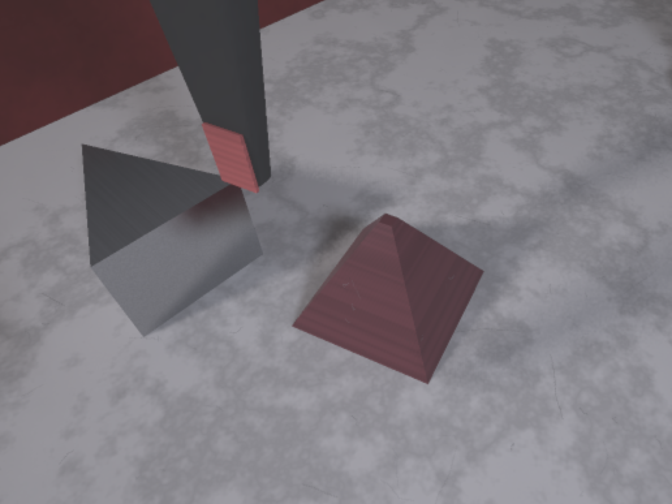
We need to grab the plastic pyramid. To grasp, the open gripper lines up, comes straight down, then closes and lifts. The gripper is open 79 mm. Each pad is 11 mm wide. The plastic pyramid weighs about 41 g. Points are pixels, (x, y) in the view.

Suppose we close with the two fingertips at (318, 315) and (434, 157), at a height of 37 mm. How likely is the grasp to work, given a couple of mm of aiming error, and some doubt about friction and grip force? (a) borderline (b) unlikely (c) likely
a
